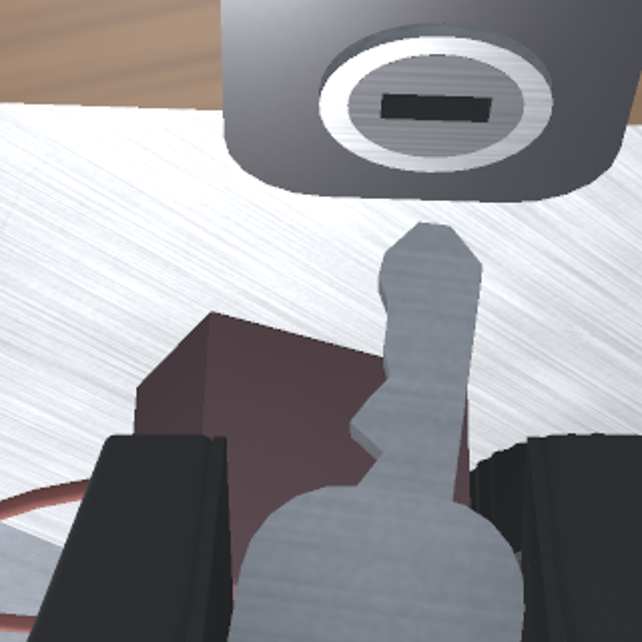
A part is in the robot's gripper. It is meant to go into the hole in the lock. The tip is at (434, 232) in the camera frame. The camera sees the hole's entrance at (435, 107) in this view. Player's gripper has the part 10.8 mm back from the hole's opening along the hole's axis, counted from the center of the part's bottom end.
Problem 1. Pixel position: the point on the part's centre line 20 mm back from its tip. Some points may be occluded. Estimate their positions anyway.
(399, 474)
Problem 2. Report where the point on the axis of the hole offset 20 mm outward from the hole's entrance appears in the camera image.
(438, 327)
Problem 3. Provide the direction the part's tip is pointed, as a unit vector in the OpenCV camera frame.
[0.14, -0.86, 0.49]
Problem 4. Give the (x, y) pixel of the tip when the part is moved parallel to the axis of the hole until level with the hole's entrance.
(433, 117)
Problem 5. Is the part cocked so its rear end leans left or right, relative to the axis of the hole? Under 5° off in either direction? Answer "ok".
Left
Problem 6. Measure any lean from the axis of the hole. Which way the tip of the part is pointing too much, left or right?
It points too much to the right.
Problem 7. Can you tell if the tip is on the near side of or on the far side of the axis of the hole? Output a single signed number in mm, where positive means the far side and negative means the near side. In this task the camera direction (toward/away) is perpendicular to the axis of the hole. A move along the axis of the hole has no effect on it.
1.4
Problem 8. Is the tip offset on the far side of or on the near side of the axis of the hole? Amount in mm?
1.4 mm to the far side
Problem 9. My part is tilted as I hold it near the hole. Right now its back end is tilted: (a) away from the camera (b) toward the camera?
a
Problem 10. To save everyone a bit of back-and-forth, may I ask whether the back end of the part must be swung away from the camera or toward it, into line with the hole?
Toward
